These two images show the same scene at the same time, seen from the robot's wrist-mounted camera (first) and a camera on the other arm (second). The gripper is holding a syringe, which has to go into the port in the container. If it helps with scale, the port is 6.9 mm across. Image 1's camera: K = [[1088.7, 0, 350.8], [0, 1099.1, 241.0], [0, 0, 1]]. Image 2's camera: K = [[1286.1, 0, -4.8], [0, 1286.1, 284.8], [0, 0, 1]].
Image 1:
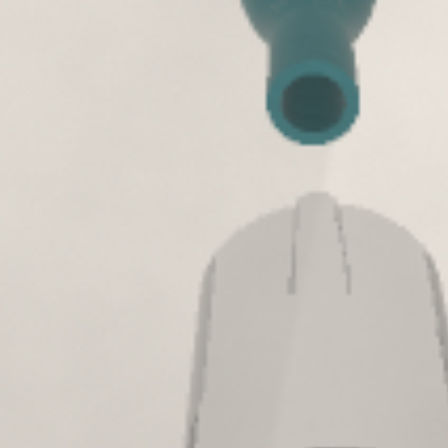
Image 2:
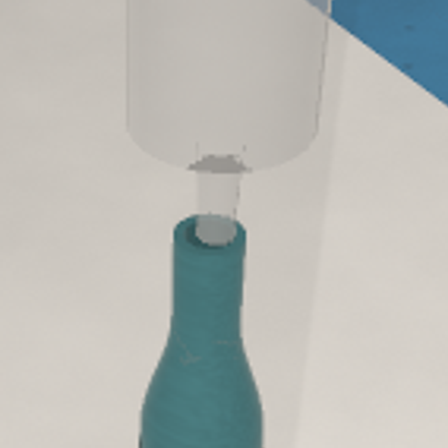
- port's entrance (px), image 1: [313, 103]
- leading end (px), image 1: [316, 210]
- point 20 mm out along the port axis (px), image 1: [317, 203]
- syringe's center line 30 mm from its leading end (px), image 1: [325, 403]
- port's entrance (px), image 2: [209, 234]
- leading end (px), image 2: [215, 234]
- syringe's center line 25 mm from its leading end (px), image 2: [224, 60]
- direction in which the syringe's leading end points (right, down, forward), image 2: [0.06, 0.79, 0.61]
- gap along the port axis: 7 mm
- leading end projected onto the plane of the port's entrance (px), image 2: [213, 274]
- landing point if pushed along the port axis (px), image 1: [315, 178]
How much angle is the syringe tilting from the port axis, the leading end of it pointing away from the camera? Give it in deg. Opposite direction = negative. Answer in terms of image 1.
0
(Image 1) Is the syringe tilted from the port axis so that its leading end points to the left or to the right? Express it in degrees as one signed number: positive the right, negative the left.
0
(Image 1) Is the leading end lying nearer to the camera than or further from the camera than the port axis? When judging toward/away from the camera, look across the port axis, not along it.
further
